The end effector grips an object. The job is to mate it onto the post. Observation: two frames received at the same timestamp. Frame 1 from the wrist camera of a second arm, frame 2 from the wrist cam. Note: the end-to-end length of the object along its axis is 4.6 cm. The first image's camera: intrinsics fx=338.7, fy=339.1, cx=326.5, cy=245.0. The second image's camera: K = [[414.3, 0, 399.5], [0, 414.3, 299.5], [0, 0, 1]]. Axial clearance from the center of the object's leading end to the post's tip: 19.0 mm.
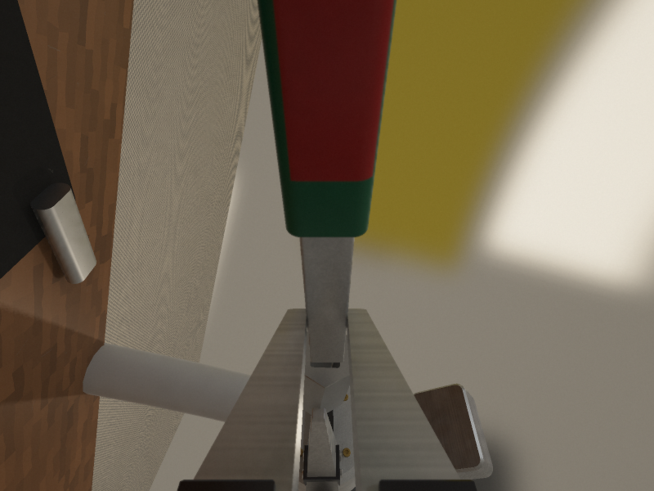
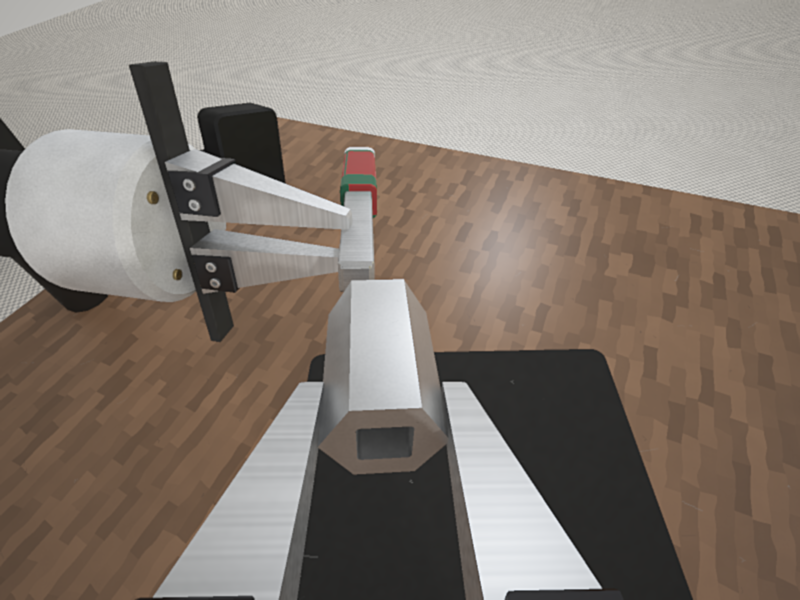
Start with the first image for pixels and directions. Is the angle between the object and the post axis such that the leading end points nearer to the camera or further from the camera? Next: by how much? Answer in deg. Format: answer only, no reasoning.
1 degree nearer
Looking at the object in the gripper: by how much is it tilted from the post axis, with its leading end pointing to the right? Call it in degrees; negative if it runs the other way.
5
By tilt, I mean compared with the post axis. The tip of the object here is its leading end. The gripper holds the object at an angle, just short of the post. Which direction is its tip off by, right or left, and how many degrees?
Right, 5 degrees
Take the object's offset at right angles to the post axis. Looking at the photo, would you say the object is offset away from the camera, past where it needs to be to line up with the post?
Yes
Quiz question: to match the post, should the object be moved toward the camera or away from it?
Toward it
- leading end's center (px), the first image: [325, 353]
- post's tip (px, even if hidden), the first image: [326, 349]
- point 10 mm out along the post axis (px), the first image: [326, 359]
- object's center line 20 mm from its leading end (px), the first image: [321, 370]
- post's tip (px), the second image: [356, 279]
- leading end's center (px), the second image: [377, 313]
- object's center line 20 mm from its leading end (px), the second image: [380, 360]
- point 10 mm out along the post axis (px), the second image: [356, 295]
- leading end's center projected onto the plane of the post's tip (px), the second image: [376, 281]
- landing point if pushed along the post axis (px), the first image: [324, 332]
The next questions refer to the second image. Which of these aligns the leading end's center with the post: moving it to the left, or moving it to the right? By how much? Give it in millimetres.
7.0 mm left
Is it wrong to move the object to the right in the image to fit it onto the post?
Yes
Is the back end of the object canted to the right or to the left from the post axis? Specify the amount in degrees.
1 degree right
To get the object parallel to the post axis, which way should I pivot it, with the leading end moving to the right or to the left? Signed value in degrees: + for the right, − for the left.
1
